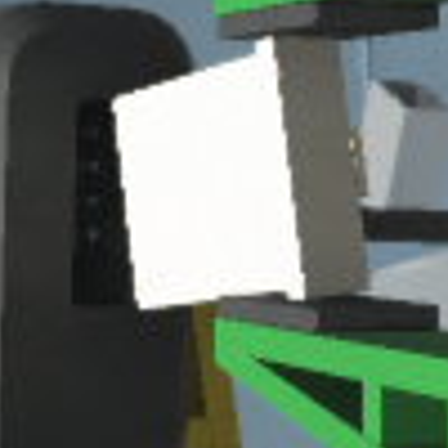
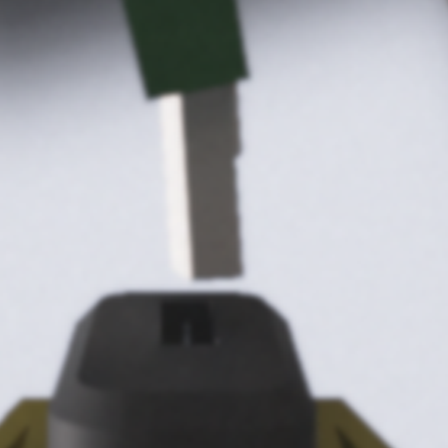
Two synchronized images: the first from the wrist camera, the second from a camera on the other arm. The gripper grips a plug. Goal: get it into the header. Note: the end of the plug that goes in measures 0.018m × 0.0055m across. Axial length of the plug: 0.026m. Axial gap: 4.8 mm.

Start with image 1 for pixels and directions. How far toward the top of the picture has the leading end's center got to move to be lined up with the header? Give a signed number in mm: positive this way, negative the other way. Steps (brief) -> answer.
Leading end at (152,201), header at (102,201)
Gap along the axis ≈ 4.8 mm
Pushed straight in, it lands at (122,200)
Its miss has a component of 1.7 px toward the top of the picture
Scale that way ≈ 11.54 px/mm
Offset = 1.7 / 11.54 = 0.1 mm
Answer: -0.1

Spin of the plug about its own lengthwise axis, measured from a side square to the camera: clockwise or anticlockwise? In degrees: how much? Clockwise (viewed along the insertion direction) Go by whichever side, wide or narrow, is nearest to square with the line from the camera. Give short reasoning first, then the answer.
Across its leading end, its midline runs from (140,96) to (165,306)
Square to the camera, that would run from (130,97) to (175,304)
So it's rolled about 6° clockwise
Answer: Clockwise, 6°

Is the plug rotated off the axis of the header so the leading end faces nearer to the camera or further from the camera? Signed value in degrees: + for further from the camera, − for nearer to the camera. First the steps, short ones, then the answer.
If it were straight, the plug would be seen about 33° from end-on
It's seen about 30° from end-on
Its rear end leans 33 - 30 = 3° nearer to the camera, so its leading end points further from the camera
Answer: 3

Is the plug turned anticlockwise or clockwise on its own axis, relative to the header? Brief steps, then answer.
Across its leading end, its midline runs from (140,96) to (165,306)
Matched to the header, that would run from (149,96) to (156,307)
So it's rolled about 6° anticlockwise
Answer: Anticlockwise

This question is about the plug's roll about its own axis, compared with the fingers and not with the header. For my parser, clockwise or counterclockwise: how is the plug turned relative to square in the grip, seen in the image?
counterclockwise

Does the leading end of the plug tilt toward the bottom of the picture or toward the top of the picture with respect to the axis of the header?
Down

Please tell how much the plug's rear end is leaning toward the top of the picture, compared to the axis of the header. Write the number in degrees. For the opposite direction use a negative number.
7

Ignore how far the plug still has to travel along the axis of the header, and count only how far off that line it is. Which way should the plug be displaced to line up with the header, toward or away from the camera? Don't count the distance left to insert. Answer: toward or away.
toward

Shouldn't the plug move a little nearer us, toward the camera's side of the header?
Yes

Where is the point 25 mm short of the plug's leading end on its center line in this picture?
(315,165)

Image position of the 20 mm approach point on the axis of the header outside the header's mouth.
(236,206)

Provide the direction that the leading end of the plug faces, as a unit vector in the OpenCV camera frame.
[-0.46, 0.12, 0.88]

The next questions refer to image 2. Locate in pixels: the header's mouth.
(187,321)

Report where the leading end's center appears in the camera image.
(206,274)

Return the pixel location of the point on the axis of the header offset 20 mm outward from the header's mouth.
(187,125)

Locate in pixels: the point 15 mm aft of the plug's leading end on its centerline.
(197,126)

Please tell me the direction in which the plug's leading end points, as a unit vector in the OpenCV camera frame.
[0.06, 1.00, -0.07]

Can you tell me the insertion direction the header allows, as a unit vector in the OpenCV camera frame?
[0.00, 1.00, 0.06]

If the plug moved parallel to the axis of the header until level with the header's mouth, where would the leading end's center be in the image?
(206,321)
